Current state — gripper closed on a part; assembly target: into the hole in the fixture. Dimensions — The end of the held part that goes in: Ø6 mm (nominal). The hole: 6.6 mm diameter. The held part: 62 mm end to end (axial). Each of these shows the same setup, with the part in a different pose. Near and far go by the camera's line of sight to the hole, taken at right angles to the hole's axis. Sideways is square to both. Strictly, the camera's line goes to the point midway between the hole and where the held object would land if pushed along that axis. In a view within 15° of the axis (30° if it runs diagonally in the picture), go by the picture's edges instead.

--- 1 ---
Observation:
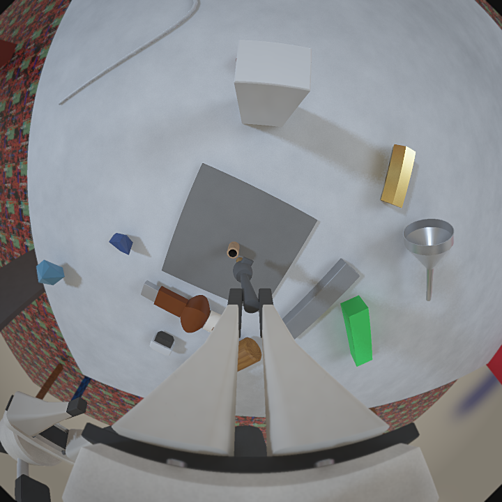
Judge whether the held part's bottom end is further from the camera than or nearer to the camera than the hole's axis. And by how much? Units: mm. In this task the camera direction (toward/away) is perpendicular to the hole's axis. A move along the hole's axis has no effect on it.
further, 1.7 mm

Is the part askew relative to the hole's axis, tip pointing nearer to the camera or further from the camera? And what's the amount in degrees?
further, 2 degrees

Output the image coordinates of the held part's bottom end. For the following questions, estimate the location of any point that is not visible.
(239, 260)

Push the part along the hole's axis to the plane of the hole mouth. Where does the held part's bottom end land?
(240, 256)

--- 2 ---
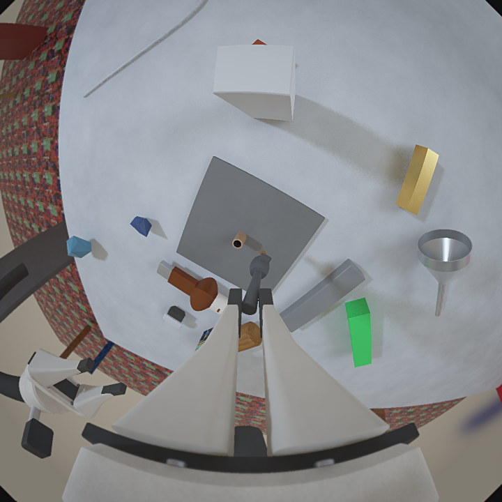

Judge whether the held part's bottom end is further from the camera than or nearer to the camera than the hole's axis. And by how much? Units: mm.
nearer, 10.8 mm

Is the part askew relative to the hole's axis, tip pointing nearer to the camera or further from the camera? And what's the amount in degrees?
nearer, 1 degree

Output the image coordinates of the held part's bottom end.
(263, 253)

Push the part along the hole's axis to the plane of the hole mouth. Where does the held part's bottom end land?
(265, 244)

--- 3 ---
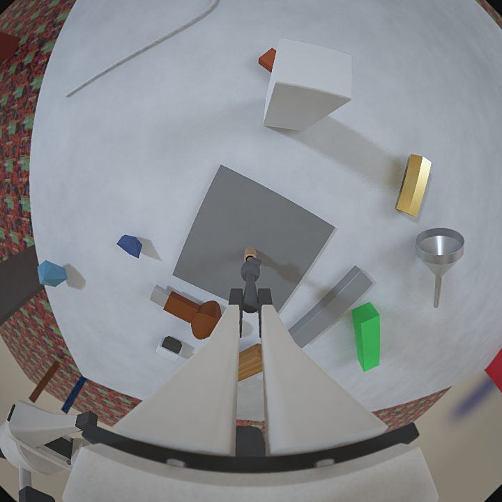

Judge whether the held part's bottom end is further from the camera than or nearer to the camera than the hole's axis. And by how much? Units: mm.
further, 0.1 mm

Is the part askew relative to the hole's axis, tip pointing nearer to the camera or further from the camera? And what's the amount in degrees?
0 degrees

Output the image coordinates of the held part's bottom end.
(250, 260)

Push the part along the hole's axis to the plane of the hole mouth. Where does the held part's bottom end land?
(250, 259)

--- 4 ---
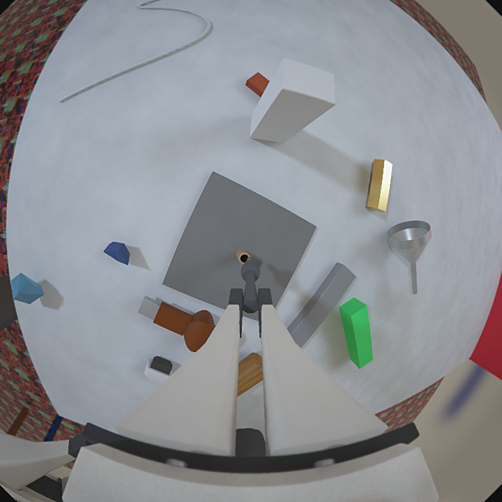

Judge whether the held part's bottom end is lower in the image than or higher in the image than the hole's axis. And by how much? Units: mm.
higher, 0.2 mm

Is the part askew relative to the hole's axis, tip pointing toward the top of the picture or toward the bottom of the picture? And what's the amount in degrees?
up, 10 degrees

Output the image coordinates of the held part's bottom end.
(250, 260)

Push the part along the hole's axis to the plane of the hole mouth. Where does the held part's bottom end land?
(248, 258)

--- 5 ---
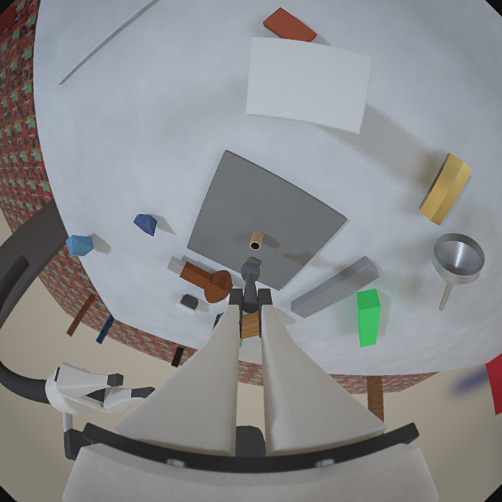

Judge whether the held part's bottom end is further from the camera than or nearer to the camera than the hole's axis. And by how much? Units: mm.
further, 4.8 mm

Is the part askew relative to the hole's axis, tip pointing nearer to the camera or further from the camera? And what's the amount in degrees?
further, 21 degrees

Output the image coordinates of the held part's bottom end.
(250, 260)

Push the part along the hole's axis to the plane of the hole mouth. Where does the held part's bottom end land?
(253, 249)

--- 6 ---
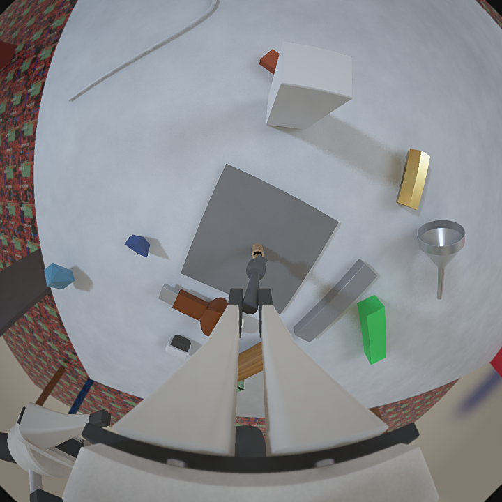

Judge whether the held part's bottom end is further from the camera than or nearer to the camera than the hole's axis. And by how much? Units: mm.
nearer, 1.2 mm

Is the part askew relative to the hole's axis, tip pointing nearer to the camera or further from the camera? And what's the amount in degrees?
nearer, 3 degrees

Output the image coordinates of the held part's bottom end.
(258, 257)

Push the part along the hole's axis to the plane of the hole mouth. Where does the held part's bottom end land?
(257, 253)

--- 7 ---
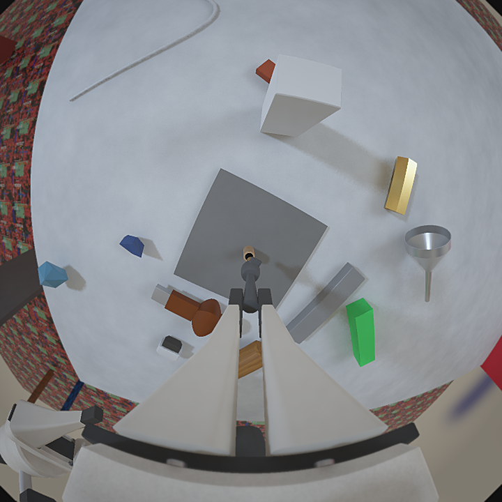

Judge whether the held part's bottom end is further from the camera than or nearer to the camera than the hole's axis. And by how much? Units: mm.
nearer, 1.5 mm

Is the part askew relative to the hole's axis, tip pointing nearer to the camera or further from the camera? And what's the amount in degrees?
nearer, 2 degrees

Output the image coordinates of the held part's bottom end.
(250, 260)

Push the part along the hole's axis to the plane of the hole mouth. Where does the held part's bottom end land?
(249, 255)
